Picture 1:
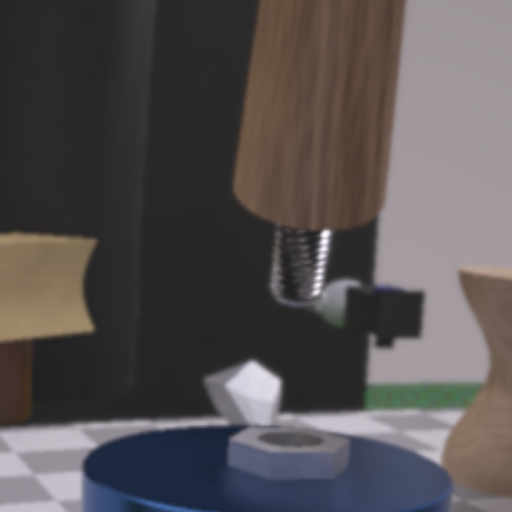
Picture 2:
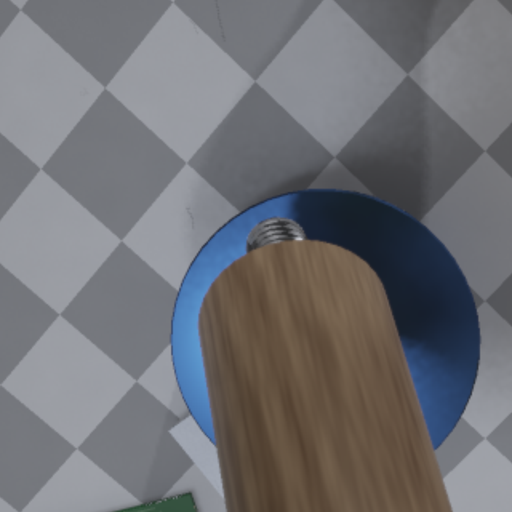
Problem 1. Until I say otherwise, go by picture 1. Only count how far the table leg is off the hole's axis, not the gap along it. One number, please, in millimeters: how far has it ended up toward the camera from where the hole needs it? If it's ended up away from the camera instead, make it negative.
-22.5 mm
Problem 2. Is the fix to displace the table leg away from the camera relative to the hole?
No
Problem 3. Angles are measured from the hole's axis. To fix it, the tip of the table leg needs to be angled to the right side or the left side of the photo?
It needs to be angled to the right side.
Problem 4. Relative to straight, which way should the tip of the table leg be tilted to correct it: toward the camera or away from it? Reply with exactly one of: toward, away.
toward
